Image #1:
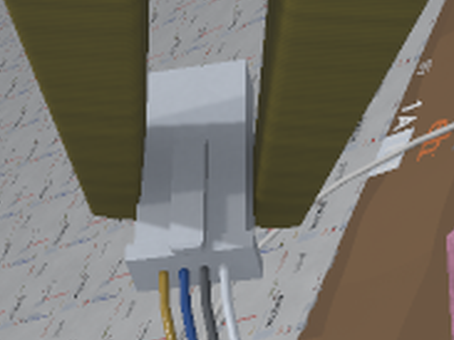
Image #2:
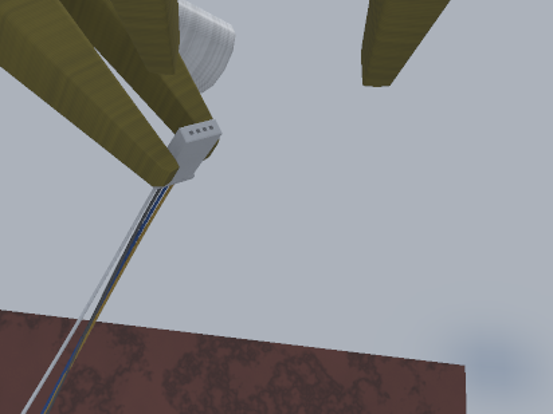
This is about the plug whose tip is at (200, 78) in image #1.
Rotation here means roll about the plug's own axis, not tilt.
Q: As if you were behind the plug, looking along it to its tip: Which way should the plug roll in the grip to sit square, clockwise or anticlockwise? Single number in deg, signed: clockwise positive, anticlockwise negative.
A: 15
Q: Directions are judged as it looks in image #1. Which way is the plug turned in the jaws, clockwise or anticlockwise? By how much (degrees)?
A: anticlockwise, 15°
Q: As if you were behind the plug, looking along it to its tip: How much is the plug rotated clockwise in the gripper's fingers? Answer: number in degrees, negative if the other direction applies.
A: -15
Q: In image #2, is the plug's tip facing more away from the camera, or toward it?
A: toward
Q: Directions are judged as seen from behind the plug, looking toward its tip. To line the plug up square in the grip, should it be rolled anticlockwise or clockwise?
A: clockwise
